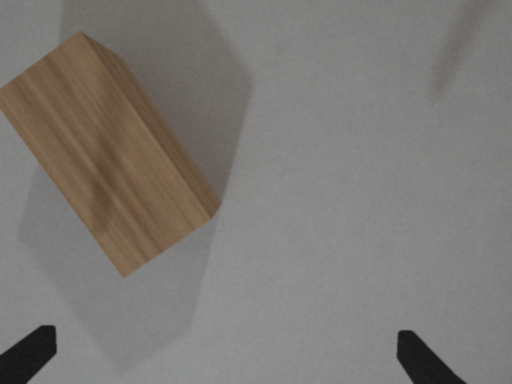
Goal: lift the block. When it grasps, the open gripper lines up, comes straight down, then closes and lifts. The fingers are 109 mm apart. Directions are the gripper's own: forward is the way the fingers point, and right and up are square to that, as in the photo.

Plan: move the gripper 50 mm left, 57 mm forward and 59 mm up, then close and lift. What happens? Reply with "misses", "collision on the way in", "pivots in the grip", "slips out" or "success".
success
